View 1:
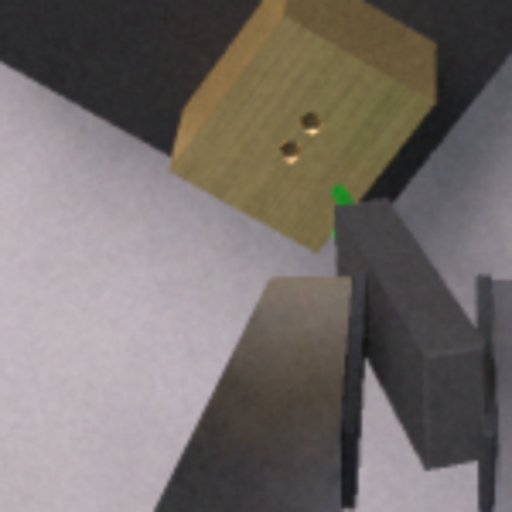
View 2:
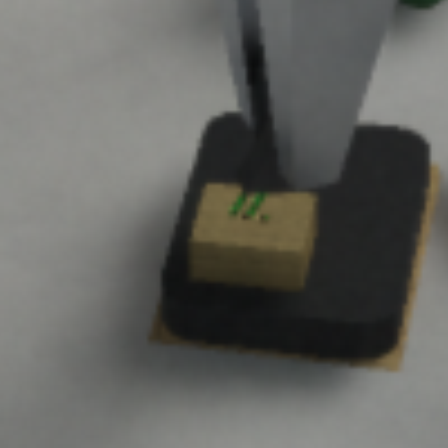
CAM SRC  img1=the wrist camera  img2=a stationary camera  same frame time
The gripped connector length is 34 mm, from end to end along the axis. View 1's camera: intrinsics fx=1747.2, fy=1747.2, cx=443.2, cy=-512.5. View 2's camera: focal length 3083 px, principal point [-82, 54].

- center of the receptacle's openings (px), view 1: [300, 137]
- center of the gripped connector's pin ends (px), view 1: [338, 211]
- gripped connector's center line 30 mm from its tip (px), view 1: [438, 377]
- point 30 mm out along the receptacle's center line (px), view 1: [264, 402]
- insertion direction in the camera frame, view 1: [0.01, -0.28, 0.96]
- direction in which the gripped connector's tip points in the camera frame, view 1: [-0.29, 0.01, 0.96]
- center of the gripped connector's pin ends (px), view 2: [241, 213]
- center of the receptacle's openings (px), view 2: [253, 217]
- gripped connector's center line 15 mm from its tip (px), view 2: [275, 159]
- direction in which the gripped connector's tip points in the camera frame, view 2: [-0.30, 0.64, 0.71]
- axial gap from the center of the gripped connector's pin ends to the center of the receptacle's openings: 4.9 mm
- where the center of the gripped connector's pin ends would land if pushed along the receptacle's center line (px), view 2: [241, 235]
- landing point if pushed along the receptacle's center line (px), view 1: [342, 174]
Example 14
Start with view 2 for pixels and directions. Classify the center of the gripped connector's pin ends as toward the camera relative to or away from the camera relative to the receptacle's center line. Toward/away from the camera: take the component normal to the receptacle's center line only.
toward
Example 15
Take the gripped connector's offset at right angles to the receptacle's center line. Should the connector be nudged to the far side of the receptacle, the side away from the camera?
Yes
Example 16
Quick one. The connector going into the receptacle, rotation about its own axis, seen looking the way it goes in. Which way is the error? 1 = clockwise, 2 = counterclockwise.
2
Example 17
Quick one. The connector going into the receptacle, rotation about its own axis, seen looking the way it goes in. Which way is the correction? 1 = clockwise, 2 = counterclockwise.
1
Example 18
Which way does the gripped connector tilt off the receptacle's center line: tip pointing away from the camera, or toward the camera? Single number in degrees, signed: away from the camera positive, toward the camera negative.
+10
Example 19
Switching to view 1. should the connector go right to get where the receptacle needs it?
no
